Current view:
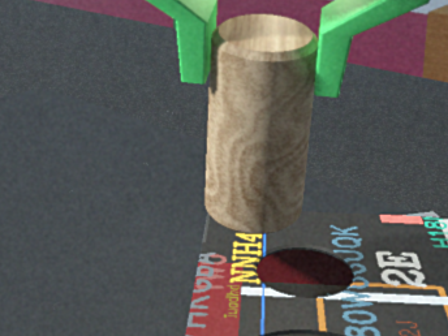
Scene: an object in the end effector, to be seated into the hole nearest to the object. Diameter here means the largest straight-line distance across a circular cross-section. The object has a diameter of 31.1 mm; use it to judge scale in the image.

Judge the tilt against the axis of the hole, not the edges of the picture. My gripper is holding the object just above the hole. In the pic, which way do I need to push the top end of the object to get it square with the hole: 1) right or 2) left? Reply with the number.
2
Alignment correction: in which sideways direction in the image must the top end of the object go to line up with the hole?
Left
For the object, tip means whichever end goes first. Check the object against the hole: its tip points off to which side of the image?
Left
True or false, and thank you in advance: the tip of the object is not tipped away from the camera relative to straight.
False
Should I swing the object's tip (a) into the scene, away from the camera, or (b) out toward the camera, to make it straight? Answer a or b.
b
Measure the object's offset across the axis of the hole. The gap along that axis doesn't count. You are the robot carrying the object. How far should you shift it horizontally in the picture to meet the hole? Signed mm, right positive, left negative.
+17.6 mm
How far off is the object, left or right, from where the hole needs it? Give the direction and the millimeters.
17.6 mm left
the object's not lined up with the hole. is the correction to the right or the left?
to the right
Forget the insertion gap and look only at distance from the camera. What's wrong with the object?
Too close to the camera.
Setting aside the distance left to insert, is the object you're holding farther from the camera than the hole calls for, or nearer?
Nearer
